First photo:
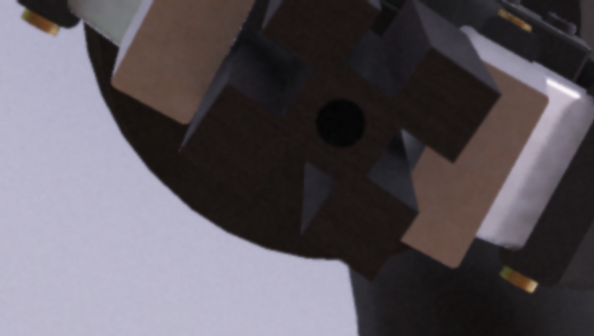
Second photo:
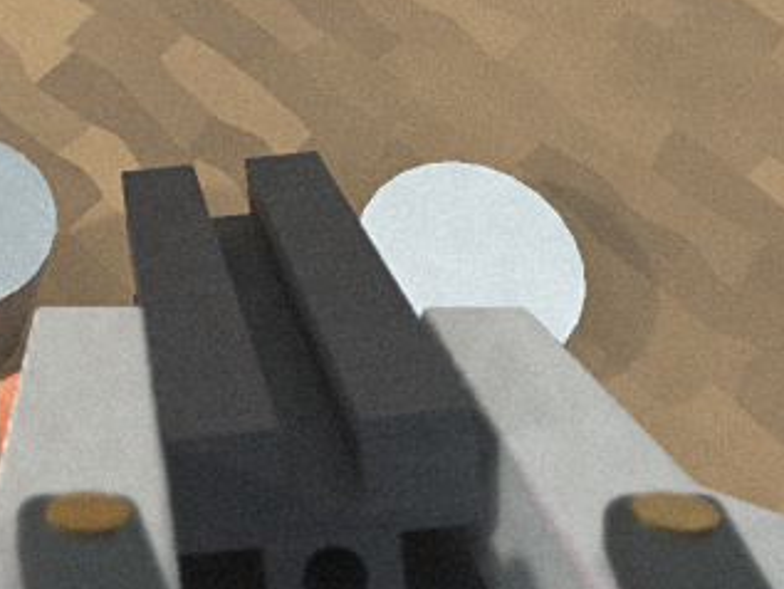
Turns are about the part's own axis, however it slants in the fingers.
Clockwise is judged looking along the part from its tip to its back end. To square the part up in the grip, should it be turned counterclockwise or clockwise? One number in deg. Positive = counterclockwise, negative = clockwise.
+6.0

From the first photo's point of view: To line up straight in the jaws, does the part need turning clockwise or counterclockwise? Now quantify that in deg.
counterclockwise, 6.0 degrees
